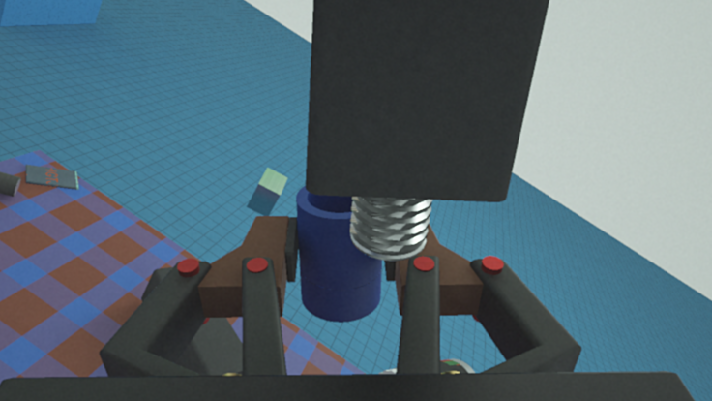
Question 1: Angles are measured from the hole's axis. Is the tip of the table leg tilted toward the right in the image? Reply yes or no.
no
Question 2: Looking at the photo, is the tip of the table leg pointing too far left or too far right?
It's pointing too far left.
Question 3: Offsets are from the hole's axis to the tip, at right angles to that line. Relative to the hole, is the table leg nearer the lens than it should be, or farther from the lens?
Nearer
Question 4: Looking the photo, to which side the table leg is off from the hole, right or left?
Right
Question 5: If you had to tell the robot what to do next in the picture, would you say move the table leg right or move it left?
I'd say move it left.
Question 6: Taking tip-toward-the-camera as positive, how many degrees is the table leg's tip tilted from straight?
-3 degrees
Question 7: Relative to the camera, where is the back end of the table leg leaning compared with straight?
Toward the camera
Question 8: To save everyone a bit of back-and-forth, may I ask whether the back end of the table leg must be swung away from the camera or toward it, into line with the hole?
Away
